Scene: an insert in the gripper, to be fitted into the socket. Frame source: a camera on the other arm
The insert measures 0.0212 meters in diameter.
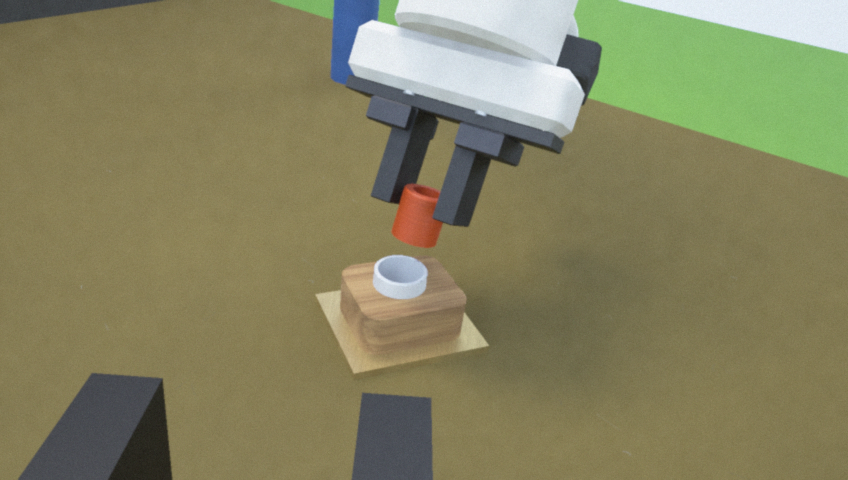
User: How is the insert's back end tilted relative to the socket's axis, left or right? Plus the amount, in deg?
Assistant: 10° right
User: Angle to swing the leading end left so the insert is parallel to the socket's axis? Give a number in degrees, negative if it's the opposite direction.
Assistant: -10
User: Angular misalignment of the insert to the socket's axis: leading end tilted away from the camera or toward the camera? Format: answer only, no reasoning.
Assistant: Toward
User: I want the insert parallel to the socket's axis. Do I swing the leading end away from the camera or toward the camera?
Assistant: Away
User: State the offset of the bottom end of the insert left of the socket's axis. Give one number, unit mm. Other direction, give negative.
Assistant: -4
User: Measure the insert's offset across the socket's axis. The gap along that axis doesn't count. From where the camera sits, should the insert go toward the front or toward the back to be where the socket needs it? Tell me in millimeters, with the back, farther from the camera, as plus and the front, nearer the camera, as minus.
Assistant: +2 mm
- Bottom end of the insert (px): (413, 237)
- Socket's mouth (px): (401, 269)
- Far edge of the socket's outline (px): (402, 257)
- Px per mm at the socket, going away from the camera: 1.2
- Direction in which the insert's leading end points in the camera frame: [-0.28, 0.90, 0.34]
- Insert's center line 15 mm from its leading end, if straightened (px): (417, 208)
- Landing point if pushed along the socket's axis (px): (409, 273)
